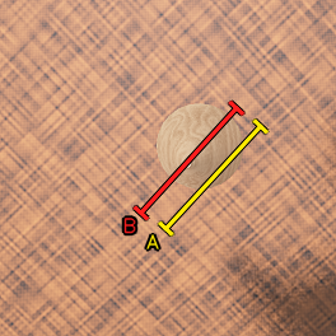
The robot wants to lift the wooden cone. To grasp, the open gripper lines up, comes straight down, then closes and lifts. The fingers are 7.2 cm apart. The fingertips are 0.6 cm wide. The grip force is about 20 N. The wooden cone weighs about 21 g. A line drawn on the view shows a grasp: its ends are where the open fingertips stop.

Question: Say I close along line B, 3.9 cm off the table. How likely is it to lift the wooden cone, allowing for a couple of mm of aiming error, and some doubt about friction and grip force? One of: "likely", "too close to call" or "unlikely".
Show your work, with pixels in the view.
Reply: Open fingertips: (141, 213) and (236, 108)
Way in: clear.
The fingers overlap it by 1.1 cm from their tips.
Width at the pads: 1.3 cm
Once gripped, the pads press on it about 25° from head-on.
Weight: about 21 g
Center of mass: (197, 150), 0.0 cm horizontally from the middle of where it's gripped
The pads can hold that.
Answer: likely
